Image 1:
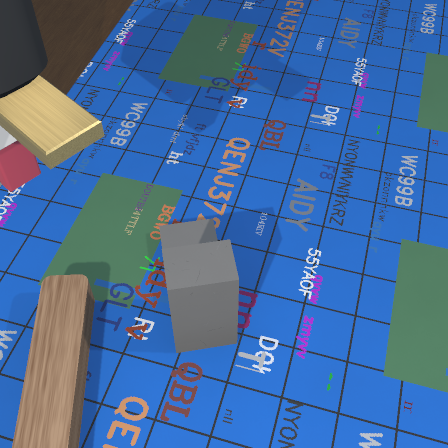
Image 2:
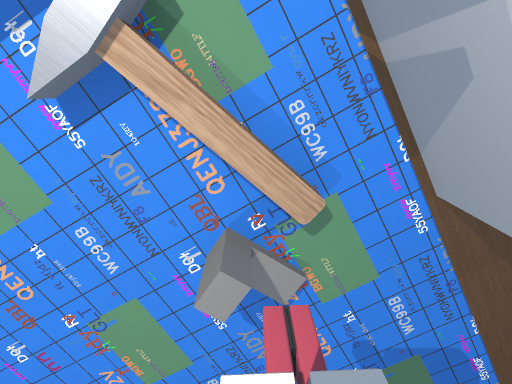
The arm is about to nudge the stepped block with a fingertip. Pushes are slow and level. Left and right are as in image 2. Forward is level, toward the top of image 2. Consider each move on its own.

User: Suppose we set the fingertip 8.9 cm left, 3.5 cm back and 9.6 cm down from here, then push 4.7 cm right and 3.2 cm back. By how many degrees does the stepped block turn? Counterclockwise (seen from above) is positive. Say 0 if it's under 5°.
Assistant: 15

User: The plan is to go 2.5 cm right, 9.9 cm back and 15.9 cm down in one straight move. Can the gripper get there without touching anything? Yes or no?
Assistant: No

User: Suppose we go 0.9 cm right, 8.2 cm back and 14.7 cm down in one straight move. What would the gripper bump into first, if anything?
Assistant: The stepped block
